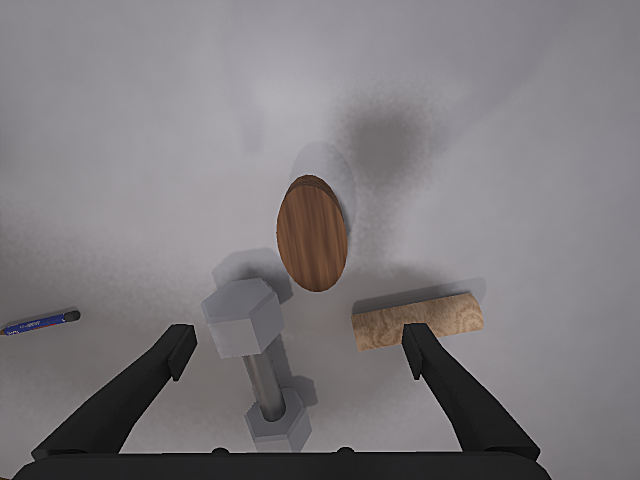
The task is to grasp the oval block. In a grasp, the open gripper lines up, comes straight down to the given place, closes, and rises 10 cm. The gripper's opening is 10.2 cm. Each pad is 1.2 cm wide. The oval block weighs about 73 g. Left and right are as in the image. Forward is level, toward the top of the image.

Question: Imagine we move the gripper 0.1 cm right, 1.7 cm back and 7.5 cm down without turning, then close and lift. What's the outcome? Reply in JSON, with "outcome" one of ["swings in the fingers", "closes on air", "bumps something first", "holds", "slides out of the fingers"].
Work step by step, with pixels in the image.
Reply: Open fingertips: (239, 282) and (374, 281)
Their height above the table: 4.0 cm
Way in: clear.
Between the pads: nothing. They close 0.3 cm short of it.
Answer: {"outcome": "closes on air"}

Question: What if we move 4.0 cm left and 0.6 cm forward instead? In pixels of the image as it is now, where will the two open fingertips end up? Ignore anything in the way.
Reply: (110, 325) and (320, 324)

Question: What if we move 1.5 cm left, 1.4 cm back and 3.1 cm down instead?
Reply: (194, 316) and (361, 315)

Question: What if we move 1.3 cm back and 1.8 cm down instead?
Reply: (212, 330) and (391, 329)

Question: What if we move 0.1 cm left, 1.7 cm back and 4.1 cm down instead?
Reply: (224, 309) and (381, 308)

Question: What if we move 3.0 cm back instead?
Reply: (205, 377) and (396, 376)

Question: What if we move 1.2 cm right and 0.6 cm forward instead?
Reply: (218, 323) and (428, 322)

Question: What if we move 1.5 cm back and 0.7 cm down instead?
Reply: (205, 346) and (395, 345)

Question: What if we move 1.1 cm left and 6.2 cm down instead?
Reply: (215, 271) and (363, 270)
